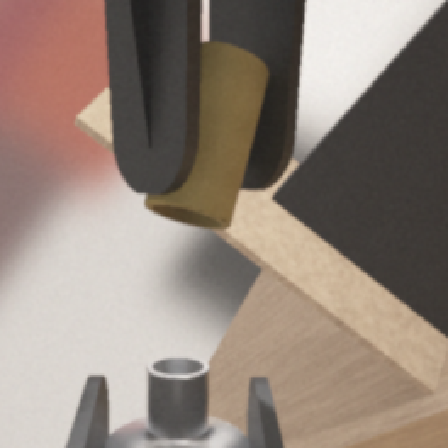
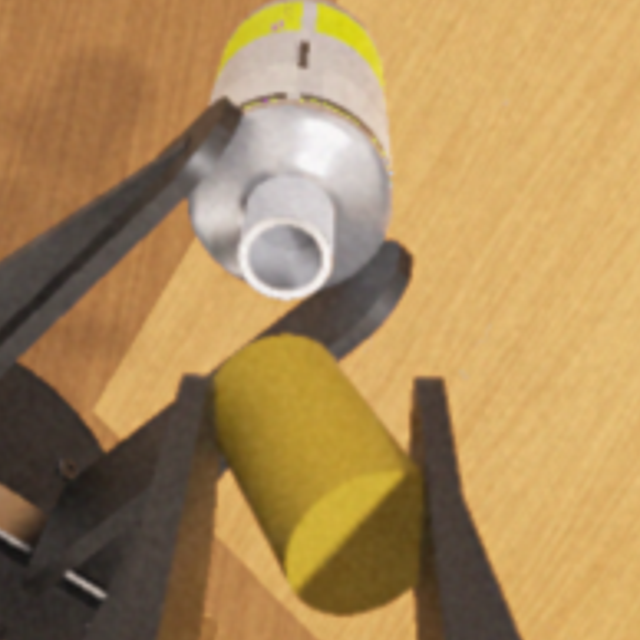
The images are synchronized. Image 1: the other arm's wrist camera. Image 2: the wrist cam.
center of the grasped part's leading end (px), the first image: (186, 217)
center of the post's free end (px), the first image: (178, 366)
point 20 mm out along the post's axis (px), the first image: (178, 272)
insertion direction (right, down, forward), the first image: [-0.01, 0.95, 0.30]
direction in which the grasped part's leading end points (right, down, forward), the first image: [-0.24, 0.97, 0.01]
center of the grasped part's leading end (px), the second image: (273, 398)
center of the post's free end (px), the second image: (285, 258)
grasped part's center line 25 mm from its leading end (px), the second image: (350, 517)
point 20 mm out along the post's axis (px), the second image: (278, 331)
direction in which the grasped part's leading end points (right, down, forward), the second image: [-0.39, -0.42, 0.82]
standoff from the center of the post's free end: 31 mm
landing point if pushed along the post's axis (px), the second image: (285, 273)
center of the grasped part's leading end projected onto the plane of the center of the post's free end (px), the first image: (185, 369)

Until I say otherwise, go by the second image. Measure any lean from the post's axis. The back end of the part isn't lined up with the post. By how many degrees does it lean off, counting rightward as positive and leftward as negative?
+21°

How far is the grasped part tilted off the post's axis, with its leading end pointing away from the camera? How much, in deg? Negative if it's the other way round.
5

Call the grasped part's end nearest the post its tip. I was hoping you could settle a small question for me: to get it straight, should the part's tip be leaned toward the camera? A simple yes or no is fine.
Yes

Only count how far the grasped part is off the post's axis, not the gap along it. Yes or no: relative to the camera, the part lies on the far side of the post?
Yes

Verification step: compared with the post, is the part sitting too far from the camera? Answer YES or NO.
YES
